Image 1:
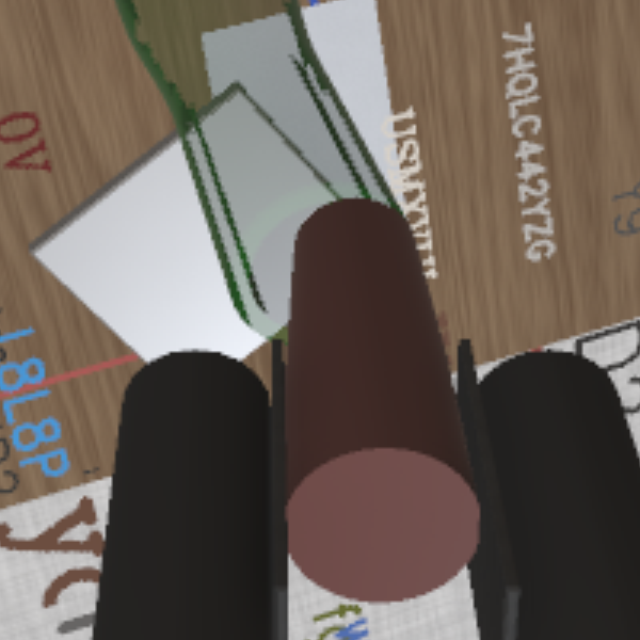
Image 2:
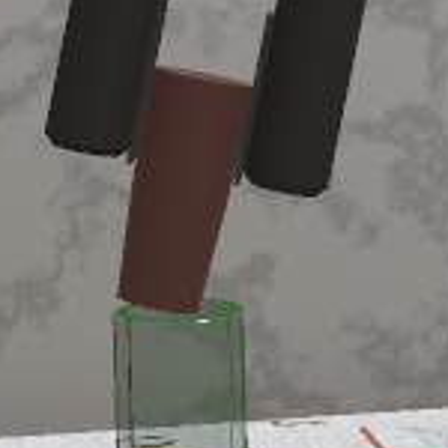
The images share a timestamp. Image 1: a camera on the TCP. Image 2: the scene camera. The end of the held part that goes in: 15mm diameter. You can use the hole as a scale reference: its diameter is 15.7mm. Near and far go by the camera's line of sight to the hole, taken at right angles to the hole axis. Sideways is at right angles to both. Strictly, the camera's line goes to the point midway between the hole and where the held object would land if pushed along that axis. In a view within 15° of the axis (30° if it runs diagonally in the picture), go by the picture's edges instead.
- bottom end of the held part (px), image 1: (355, 249)
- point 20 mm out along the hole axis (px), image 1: (380, 400)
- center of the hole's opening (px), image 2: (178, 309)
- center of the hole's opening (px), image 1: (323, 268)
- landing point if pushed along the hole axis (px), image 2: (158, 313)
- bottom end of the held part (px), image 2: (157, 303)
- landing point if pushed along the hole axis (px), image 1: (350, 241)
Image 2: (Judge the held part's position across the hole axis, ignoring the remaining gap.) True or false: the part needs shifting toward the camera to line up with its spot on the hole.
False
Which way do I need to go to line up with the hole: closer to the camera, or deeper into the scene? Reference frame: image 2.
Deeper into the scene.
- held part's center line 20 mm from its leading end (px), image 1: (368, 389)
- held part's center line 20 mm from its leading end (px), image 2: (183, 174)
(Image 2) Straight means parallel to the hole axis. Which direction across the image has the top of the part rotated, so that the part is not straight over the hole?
Right
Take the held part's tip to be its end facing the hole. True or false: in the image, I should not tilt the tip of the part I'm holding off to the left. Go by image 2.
True
